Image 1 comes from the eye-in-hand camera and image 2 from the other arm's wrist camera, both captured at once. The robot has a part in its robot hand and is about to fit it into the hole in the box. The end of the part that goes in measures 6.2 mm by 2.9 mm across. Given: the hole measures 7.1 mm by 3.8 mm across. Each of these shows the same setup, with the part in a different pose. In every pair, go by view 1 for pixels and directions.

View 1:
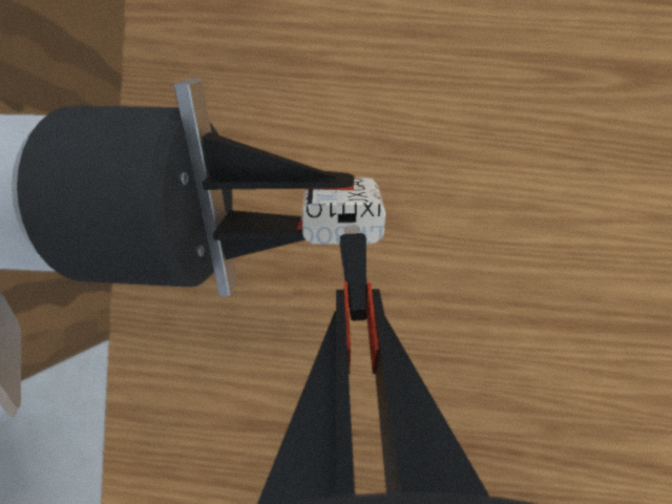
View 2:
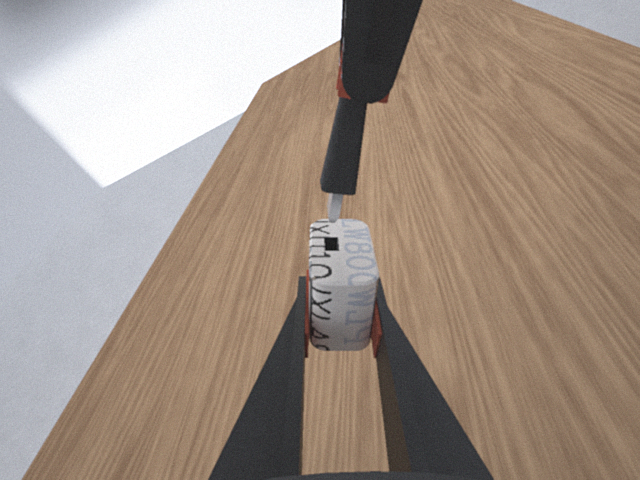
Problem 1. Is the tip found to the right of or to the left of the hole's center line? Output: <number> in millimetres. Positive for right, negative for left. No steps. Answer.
1.3
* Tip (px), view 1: (351, 226)

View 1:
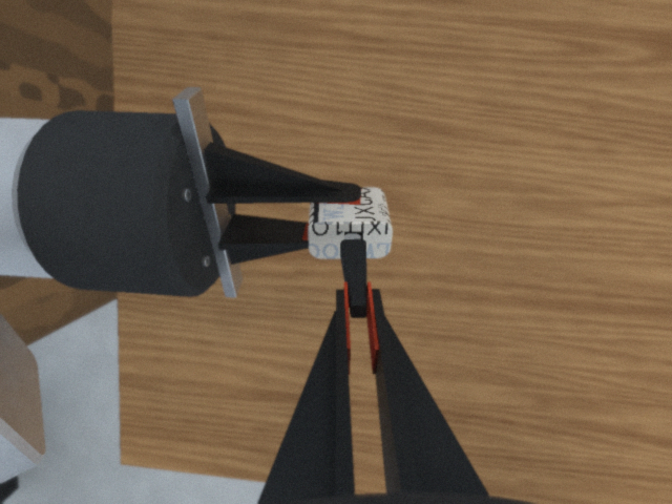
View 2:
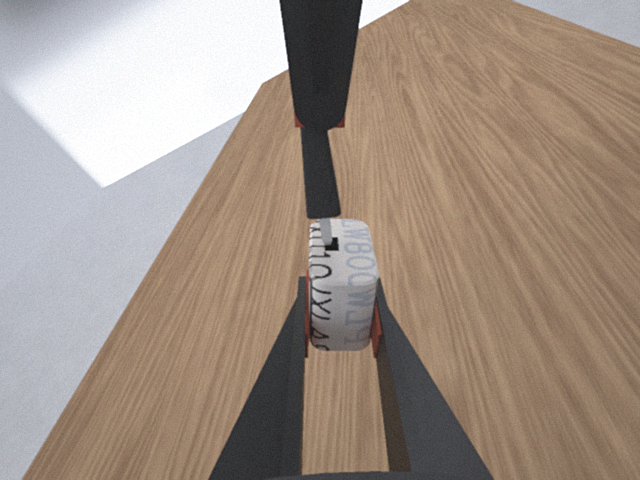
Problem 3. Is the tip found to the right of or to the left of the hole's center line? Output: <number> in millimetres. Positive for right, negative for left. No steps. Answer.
-0.7
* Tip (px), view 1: (351, 235)

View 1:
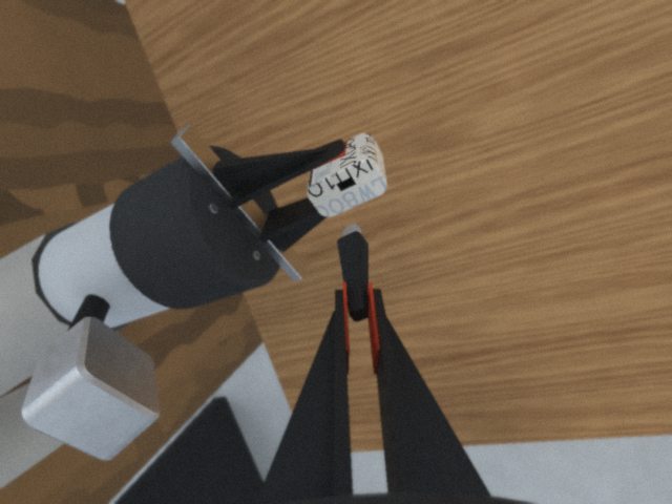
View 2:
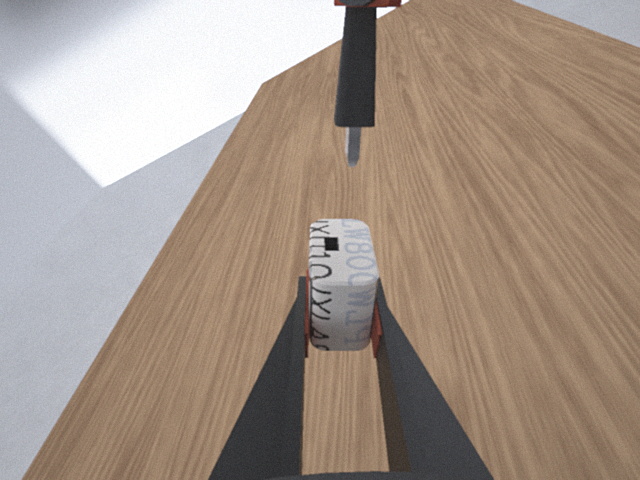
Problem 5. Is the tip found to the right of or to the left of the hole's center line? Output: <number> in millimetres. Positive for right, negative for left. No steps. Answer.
1.9
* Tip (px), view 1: (351, 226)
